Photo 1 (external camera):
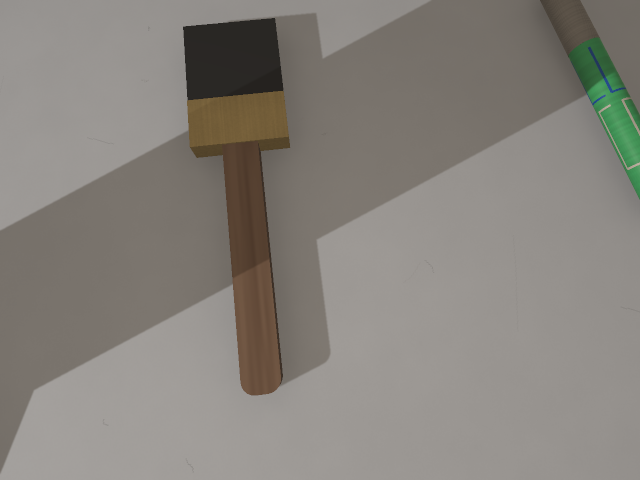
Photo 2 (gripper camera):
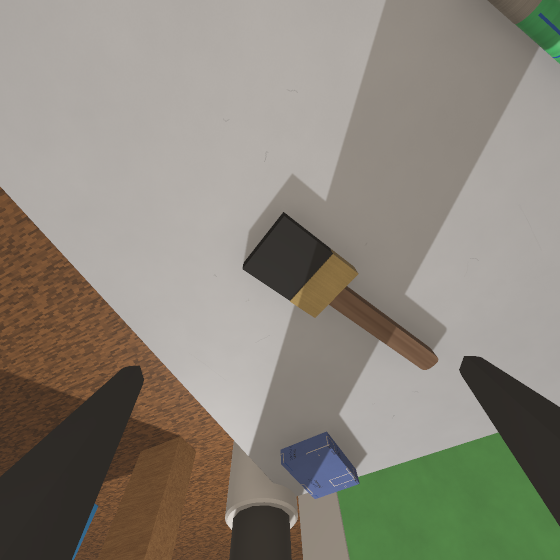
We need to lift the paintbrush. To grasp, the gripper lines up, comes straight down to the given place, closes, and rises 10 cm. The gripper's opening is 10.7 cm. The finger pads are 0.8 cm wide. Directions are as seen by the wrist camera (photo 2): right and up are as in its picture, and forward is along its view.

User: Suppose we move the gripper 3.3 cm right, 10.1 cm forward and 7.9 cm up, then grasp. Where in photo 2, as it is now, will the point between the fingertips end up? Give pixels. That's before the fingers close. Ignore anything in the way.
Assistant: [340, 206]

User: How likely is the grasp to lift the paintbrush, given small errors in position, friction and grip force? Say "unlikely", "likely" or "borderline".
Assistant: unlikely

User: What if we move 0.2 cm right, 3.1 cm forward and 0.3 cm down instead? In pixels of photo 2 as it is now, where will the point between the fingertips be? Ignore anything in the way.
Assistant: [303, 353]

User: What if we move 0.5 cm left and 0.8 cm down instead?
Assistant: [288, 392]
